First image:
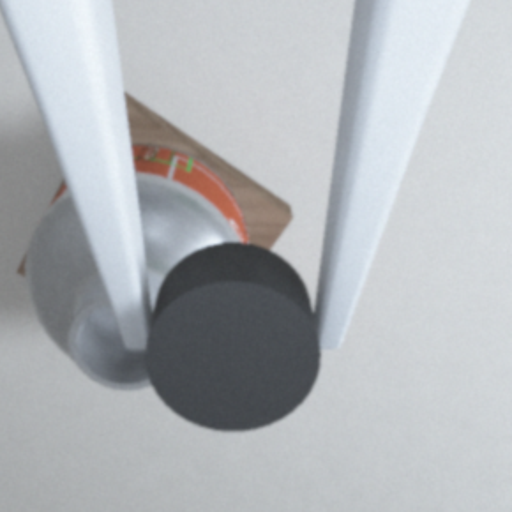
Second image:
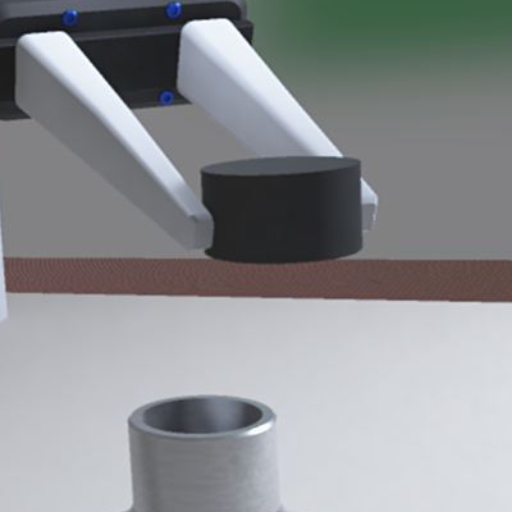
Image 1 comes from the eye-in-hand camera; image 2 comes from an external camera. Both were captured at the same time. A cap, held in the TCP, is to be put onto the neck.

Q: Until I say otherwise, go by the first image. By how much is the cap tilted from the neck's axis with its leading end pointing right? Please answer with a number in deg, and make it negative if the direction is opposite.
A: 0
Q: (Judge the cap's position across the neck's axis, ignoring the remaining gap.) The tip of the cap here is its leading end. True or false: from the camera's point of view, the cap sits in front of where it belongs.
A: True
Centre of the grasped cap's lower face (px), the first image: (233, 316)
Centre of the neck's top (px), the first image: (122, 346)
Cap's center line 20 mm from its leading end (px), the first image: (233, 361)
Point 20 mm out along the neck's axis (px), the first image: (111, 384)
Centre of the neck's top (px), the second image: (201, 415)
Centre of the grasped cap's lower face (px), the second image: (282, 249)
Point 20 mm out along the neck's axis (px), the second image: (196, 325)
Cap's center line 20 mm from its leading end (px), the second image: (279, 166)
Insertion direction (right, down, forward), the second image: [0.09, 0.98, 0.16]
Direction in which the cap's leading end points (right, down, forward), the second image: [0.08, 0.98, 0.17]
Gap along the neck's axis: 29.3 mm
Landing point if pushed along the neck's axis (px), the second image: (287, 369)
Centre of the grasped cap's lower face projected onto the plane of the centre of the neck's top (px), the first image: (233, 266)
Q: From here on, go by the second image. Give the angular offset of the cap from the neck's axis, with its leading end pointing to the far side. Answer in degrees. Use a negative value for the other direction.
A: 0
